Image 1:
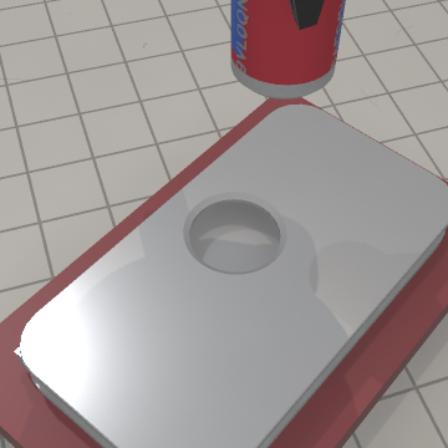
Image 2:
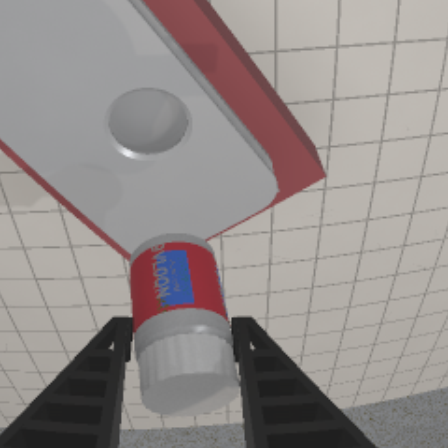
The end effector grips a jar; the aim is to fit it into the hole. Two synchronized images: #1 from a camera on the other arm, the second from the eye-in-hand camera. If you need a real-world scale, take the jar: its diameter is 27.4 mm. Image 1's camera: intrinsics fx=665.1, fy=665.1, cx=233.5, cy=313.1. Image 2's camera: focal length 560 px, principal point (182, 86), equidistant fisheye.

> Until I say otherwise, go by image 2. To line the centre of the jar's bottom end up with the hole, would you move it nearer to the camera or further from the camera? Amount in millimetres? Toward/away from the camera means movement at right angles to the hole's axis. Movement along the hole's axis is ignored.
12.9 mm nearer
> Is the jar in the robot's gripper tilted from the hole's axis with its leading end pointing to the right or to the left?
Left
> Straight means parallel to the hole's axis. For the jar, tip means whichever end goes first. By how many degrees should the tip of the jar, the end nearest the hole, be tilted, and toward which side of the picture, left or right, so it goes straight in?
4° to the right
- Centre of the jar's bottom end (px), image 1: (282, 71)
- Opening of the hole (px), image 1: (235, 231)
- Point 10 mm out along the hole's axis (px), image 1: (236, 212)
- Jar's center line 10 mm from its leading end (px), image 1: (285, 37)
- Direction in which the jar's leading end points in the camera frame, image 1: [-0.01, 0.57, 0.82]
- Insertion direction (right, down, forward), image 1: [-0.03, 0.51, 0.86]
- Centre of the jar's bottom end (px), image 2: (171, 258)
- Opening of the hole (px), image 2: (148, 125)
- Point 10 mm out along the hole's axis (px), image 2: (147, 141)
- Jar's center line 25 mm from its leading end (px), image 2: (180, 320)
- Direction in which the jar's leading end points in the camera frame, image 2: [-0.11, -0.51, 0.85]
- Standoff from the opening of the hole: 55.8 mm
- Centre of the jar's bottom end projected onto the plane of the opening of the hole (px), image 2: (168, 152)
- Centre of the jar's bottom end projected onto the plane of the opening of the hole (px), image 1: (267, 207)
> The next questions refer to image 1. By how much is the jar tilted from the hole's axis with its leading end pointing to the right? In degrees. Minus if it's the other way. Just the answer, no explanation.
+2
